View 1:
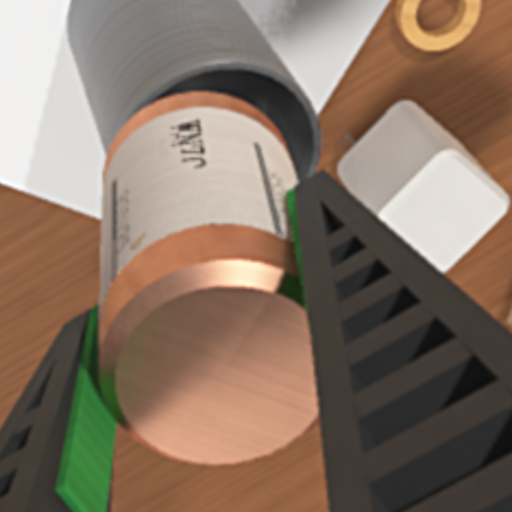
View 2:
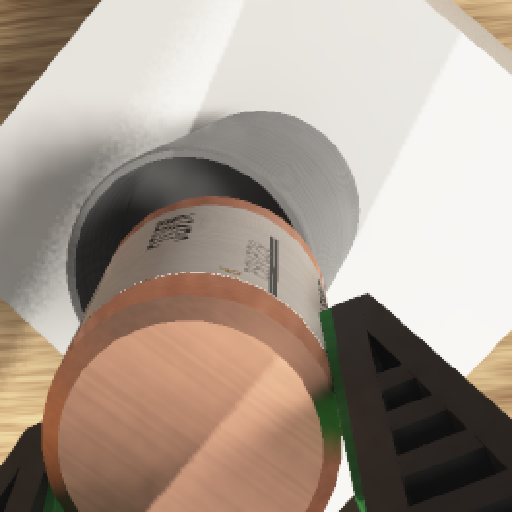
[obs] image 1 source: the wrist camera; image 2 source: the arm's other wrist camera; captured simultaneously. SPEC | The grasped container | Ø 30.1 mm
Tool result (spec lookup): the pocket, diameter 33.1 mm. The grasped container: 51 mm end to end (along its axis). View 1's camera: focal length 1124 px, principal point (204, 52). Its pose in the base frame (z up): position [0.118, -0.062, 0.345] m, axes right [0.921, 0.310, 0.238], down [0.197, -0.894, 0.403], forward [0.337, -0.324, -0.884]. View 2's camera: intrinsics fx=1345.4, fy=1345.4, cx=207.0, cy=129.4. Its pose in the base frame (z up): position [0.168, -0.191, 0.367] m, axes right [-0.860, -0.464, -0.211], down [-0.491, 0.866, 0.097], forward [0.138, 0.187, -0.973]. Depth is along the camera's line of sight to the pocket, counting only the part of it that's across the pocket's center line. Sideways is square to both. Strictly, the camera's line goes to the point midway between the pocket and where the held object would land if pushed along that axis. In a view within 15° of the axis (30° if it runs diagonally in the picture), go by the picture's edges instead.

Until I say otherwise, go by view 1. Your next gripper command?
Swing the grasped container's tail end 8.1° to the right and 5.4° further from the camera, pivoting on its leading end. Move the grasped container 4 mm to the right and 3 mm further from the camera. Then guide it straight in.
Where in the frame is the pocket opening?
(220, 158)
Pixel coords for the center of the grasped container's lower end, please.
(196, 172)
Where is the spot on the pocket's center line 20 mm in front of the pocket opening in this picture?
(253, 223)
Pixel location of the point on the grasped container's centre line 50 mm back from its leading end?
(224, 374)
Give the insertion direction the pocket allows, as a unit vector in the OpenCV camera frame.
[-0.24, -0.40, 0.88]
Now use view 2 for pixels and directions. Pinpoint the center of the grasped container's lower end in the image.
(214, 301)
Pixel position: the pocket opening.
(187, 274)
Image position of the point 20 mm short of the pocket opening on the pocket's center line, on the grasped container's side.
(151, 306)
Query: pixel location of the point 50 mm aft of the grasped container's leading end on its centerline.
(190, 446)
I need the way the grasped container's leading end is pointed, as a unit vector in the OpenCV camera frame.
[0.05, -0.16, 0.99]
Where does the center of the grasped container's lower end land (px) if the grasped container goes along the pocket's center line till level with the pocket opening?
(223, 292)
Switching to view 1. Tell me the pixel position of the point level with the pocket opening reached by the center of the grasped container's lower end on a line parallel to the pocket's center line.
(188, 154)
